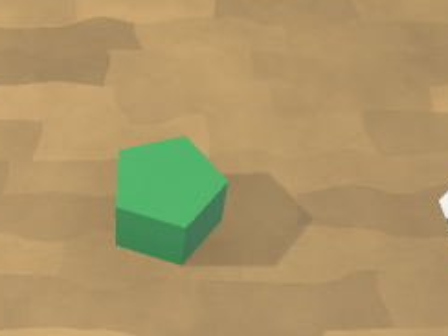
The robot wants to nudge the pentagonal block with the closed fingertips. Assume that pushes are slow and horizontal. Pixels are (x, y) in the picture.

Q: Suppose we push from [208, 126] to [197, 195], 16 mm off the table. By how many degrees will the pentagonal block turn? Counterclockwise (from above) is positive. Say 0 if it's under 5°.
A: -28

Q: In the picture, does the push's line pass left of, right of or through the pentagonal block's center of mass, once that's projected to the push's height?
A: Right of it

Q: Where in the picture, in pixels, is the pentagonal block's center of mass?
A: [165, 199]

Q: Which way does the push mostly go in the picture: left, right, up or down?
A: down
